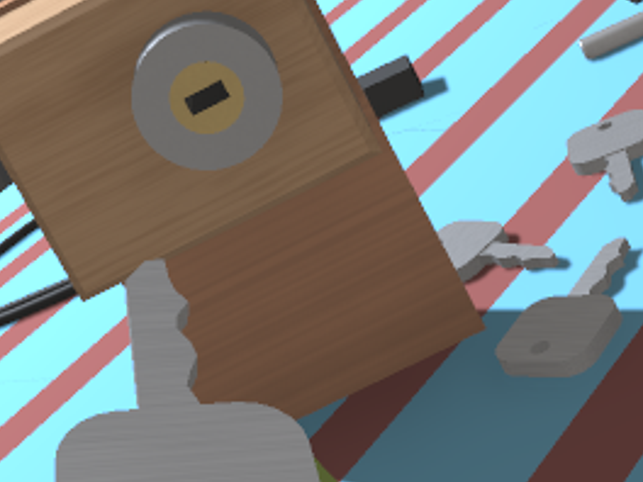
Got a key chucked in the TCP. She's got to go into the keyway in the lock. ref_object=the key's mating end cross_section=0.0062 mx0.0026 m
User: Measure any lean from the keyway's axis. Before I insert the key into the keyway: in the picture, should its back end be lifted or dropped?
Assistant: Lifted
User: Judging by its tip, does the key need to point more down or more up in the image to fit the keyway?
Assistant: down
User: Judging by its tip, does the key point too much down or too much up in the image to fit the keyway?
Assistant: up
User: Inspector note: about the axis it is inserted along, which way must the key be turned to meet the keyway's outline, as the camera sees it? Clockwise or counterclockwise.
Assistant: counterclockwise
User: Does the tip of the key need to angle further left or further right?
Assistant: Further right
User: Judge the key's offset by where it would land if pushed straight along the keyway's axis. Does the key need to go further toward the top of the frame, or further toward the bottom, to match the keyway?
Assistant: Further toward the bottom
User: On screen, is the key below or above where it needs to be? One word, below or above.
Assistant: above
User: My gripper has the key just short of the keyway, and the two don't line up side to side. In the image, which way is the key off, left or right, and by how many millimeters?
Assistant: Left, 5.9 mm
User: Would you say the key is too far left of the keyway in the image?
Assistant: Yes
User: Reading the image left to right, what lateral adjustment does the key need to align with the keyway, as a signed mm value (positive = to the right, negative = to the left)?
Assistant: +5.9 mm
